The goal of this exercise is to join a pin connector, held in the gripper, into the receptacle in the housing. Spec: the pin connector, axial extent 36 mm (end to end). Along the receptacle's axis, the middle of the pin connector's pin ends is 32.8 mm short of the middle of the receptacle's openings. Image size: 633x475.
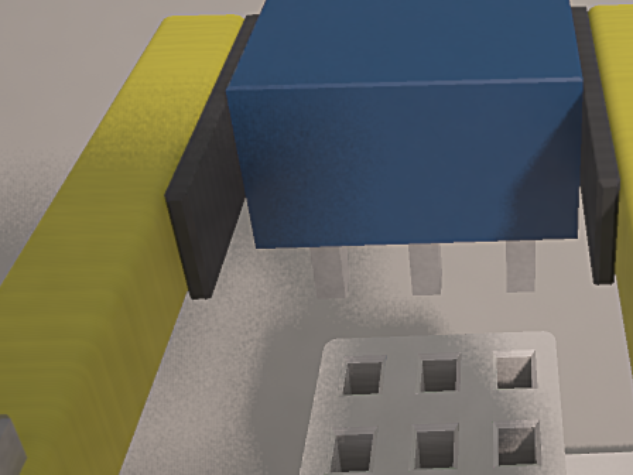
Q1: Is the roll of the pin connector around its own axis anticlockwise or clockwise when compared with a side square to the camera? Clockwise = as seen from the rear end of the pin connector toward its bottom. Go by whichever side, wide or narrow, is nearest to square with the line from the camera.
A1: Clockwise
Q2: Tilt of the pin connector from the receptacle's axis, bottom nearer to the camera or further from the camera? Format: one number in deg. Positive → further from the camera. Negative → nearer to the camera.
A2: 0
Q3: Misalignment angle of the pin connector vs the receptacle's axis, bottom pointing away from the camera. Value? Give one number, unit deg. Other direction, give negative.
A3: 0
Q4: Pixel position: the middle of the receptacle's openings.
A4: (436, 407)
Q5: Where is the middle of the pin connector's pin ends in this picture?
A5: (430, 248)
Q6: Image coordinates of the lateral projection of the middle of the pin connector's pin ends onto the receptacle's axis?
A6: (424, 248)
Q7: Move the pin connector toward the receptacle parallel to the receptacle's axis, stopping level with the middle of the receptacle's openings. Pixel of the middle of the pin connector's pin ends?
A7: (441, 407)
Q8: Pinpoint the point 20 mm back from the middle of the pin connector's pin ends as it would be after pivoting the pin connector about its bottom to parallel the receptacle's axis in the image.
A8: (421, 130)
